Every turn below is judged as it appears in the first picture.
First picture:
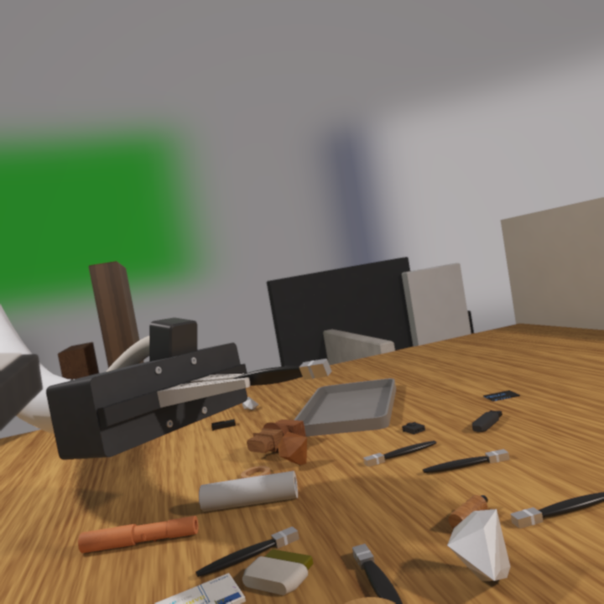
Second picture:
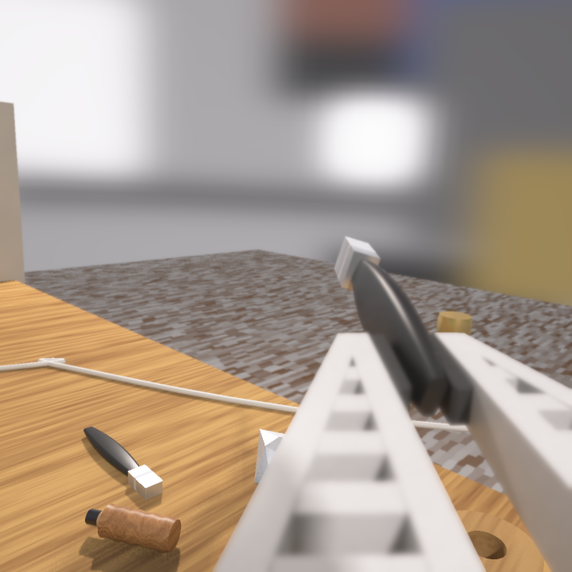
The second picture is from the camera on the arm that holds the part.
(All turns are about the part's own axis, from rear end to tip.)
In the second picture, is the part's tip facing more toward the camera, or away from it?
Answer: away
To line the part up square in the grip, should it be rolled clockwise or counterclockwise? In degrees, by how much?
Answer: clockwise, 17°
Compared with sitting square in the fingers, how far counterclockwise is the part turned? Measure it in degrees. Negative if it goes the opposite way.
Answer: 17
